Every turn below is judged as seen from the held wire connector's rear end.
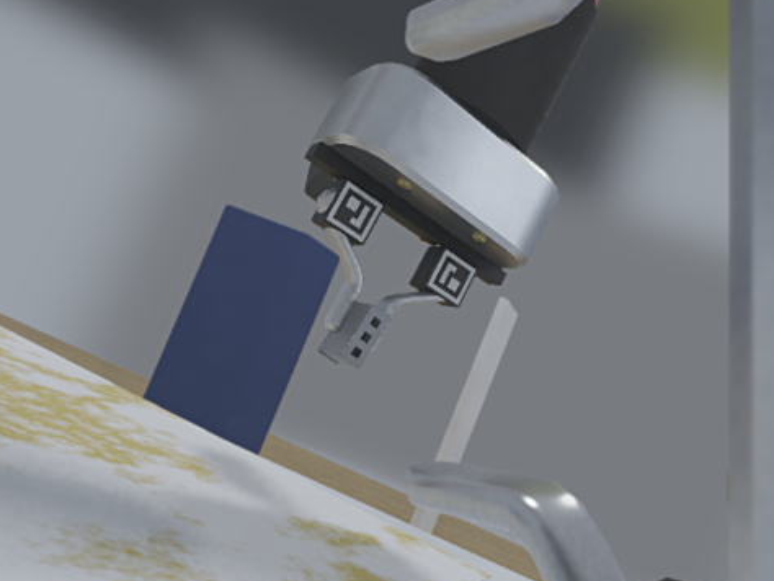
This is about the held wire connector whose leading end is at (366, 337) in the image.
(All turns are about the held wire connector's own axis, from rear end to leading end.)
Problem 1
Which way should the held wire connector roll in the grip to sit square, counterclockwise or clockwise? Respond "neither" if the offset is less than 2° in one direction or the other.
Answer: Clockwise
